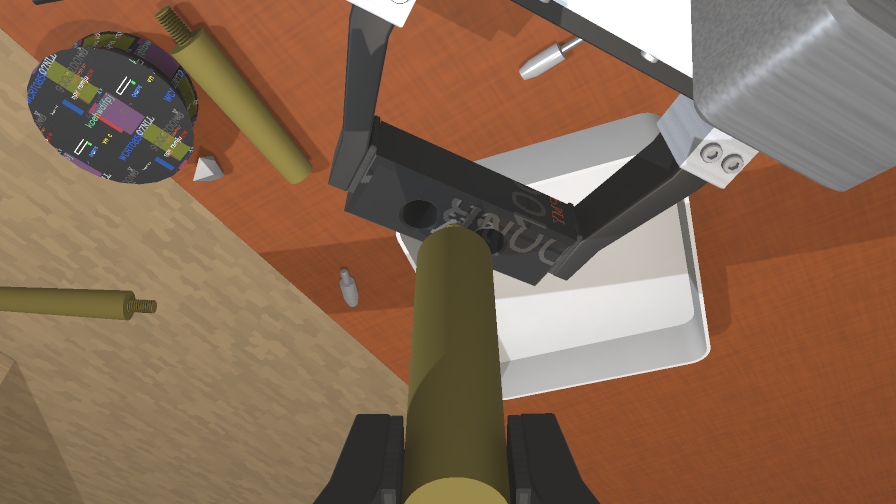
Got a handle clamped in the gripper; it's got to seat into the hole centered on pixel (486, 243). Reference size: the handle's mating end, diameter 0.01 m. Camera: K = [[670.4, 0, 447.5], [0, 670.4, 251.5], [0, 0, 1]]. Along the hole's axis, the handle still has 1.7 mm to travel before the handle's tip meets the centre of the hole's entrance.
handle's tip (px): [454, 237]
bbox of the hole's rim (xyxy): [468, 229, 505, 256]
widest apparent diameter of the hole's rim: 36 px
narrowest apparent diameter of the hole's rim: 26 px
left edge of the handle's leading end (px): [438, 237]
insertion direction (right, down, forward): [0.02, -0.70, 0.72]
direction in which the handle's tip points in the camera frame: [0.01, -0.40, 0.91]
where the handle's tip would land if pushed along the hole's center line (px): [454, 233]

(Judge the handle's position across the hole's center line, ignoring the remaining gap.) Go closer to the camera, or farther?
Farther.

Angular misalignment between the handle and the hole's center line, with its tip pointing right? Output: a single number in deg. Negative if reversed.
-1

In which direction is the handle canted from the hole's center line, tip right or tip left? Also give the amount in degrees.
left, 1°

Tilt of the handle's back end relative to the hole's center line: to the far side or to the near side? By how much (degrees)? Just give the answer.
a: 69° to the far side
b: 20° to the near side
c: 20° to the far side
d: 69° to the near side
b

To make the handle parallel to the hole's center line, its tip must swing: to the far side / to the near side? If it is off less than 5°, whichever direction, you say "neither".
near side

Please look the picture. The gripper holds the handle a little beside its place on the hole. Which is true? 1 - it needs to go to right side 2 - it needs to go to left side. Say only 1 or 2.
1

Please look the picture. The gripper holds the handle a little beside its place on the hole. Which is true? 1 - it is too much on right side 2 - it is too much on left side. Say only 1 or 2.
2
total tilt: 21°
